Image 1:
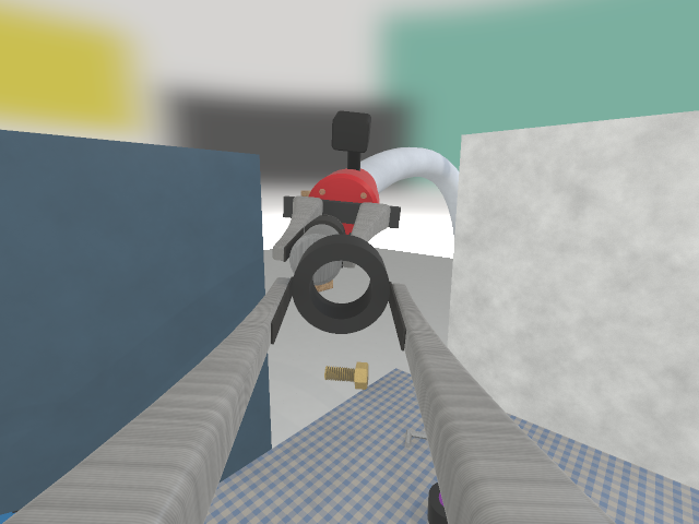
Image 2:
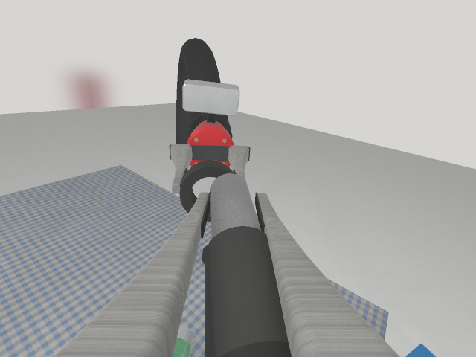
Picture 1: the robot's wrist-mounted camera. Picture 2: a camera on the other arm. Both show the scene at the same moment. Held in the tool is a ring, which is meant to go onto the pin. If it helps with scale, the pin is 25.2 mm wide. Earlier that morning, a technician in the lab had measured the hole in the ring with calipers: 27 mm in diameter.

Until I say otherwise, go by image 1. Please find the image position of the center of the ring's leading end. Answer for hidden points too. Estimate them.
(341, 277)
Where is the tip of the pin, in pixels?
(315, 260)
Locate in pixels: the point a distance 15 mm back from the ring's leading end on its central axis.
(340, 289)
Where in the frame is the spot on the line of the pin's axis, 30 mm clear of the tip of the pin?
(310, 274)
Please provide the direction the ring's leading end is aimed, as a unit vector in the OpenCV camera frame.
[0.00, -0.31, 0.95]
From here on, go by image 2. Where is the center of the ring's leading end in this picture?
(210, 195)
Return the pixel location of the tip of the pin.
(229, 188)
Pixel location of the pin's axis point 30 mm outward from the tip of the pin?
(225, 170)
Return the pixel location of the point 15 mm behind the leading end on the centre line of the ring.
(210, 187)
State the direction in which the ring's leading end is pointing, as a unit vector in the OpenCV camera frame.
[0.11, 0.33, -0.94]
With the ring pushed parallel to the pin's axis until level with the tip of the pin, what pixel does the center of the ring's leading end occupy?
(210, 197)
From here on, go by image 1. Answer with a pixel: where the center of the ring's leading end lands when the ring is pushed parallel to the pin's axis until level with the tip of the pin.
(341, 275)
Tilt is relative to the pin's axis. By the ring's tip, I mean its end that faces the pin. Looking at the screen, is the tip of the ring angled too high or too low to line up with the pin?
Too high
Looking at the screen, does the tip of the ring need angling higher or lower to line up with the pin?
Lower
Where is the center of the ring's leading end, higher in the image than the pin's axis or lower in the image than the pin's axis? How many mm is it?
lower, 7.4 mm
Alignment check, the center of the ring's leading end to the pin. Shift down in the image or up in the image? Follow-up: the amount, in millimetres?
up, 7.4 mm
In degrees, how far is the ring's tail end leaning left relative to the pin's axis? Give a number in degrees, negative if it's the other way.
+1
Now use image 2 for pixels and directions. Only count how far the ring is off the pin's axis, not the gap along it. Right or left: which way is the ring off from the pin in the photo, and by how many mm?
Left, 13.3 mm
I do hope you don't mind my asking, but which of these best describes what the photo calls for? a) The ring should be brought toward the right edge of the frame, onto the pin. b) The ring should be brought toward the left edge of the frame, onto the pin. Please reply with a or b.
a
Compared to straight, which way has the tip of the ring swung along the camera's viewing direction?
Toward the camera
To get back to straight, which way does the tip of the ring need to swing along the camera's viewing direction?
Away from the camera
